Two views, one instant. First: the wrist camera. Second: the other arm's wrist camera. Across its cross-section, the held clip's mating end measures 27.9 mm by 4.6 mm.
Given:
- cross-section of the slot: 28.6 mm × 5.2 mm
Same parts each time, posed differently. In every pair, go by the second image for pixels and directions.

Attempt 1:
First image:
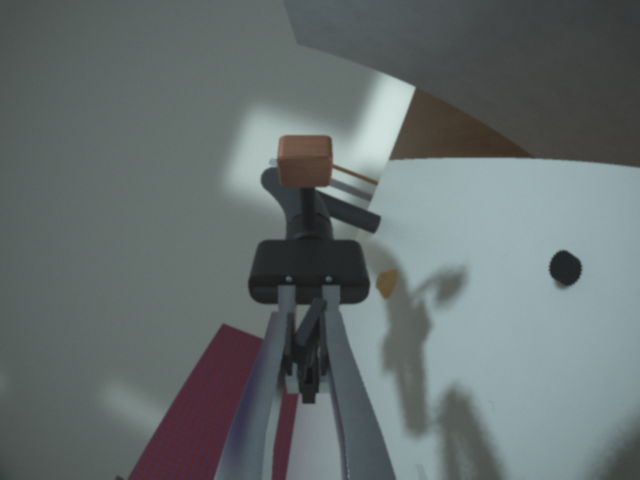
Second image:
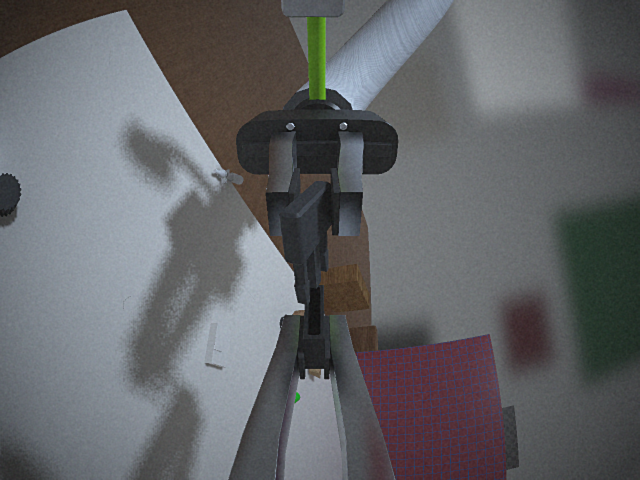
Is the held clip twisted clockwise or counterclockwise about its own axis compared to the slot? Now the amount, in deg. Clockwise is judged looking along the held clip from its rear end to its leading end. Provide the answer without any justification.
21° clockwise
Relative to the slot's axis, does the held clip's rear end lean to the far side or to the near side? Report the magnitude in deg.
2° to the far side
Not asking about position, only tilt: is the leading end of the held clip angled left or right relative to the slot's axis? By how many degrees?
2° right
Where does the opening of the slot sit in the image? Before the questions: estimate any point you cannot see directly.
(314, 309)
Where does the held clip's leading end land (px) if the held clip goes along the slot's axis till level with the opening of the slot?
(314, 300)
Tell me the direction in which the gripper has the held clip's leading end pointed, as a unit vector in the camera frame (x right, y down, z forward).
[0.04, 0.85, 0.52]

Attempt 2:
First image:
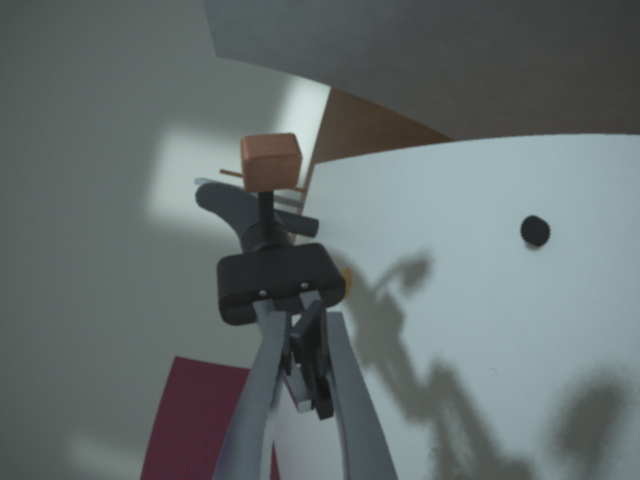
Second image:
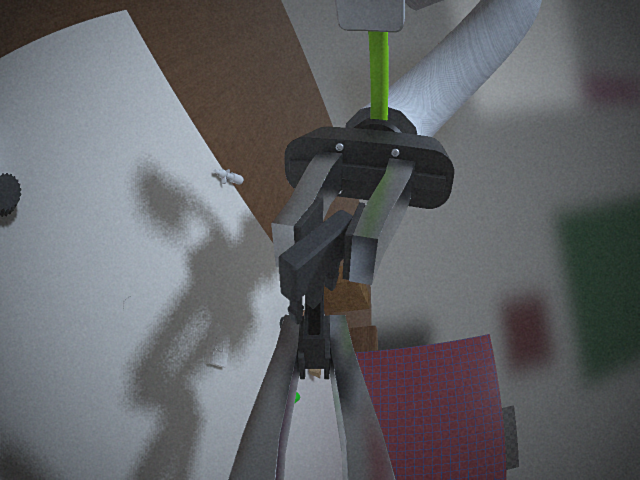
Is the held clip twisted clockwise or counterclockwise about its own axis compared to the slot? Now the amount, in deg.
39° clockwise
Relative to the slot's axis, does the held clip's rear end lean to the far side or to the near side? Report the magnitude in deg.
13° to the near side
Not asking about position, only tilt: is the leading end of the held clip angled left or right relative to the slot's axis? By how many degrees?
4° left
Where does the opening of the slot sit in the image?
(314, 309)
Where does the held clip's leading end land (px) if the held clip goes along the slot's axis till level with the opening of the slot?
(313, 308)
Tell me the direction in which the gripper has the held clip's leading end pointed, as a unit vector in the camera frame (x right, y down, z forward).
[-0.07, 0.69, 0.72]

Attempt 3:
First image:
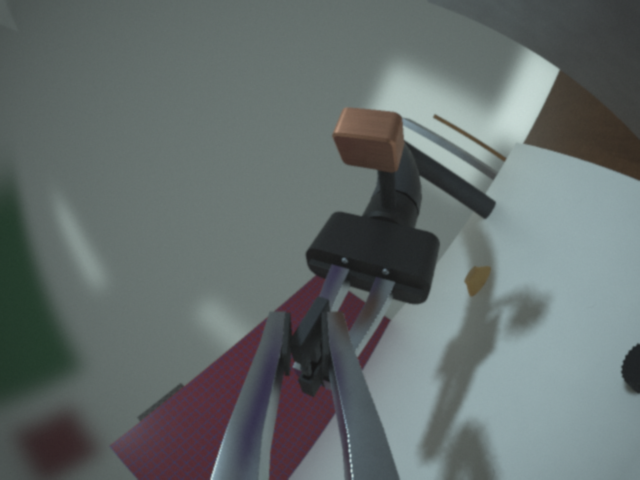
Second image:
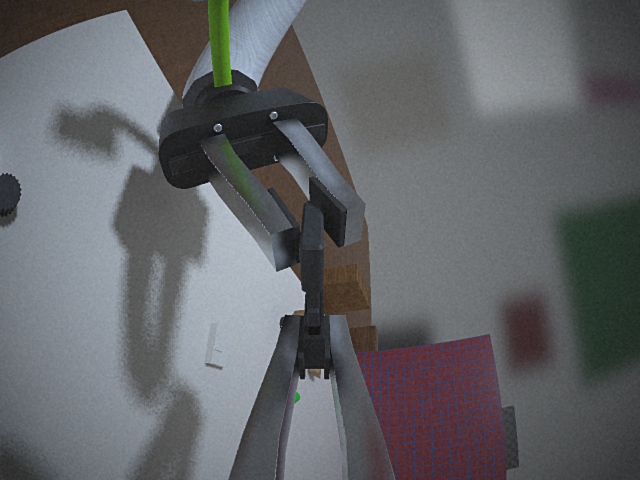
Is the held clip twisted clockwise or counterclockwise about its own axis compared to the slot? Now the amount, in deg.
0°
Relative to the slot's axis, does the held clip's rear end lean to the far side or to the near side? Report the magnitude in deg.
0°
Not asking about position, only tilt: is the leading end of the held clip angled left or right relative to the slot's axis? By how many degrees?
0°
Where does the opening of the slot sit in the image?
(314, 309)
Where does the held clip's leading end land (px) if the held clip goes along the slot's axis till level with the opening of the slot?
(314, 308)
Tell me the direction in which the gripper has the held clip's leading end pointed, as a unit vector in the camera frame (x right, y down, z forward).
[0.00, 0.83, 0.56]
